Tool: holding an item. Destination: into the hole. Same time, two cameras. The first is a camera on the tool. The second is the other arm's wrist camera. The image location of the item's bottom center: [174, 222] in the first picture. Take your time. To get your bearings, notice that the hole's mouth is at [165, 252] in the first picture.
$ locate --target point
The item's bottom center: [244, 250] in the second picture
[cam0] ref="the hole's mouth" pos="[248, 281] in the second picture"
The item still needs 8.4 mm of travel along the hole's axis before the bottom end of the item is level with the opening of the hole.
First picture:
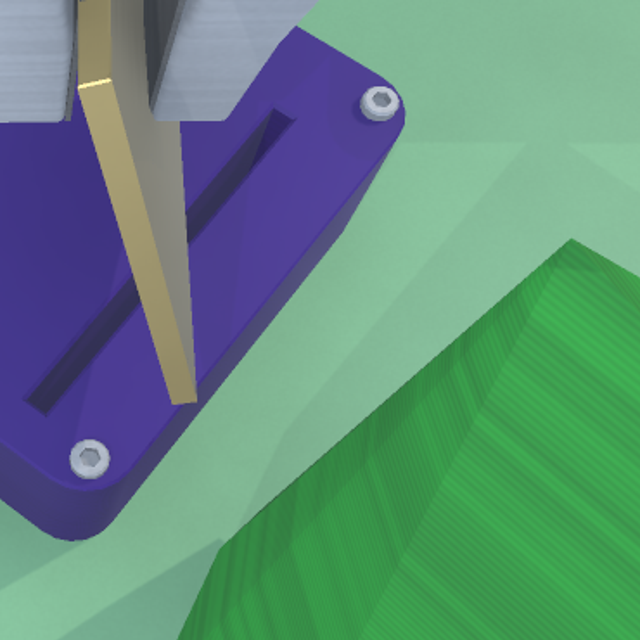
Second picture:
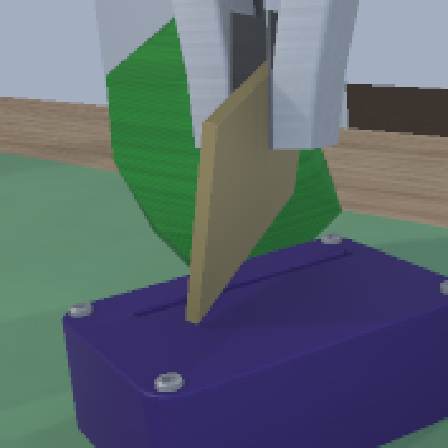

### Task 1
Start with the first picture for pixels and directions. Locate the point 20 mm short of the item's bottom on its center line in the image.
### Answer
[149, 118]
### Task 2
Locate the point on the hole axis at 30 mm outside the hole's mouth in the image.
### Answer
[200, 133]
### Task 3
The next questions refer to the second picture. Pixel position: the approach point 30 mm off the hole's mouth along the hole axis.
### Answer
[237, 170]
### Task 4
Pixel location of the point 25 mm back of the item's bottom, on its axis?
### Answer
[254, 169]
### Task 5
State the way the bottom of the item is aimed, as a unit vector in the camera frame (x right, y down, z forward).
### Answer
[-0.13, 0.85, 0.52]
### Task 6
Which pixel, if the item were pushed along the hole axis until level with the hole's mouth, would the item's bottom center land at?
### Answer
[247, 281]
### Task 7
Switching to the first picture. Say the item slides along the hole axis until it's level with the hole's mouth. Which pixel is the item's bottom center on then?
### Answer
[166, 251]
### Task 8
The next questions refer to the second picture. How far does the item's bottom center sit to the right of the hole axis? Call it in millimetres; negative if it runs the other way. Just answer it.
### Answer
-0.1
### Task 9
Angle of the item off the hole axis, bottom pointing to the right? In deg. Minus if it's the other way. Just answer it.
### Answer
-10
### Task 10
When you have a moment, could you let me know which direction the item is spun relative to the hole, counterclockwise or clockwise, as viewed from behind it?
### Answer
Counterclockwise
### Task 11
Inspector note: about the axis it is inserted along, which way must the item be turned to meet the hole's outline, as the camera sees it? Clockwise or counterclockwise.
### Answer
clockwise
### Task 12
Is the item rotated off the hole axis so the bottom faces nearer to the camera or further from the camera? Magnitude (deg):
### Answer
19 deg further
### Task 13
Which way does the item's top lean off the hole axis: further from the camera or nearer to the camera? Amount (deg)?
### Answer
19 deg nearer
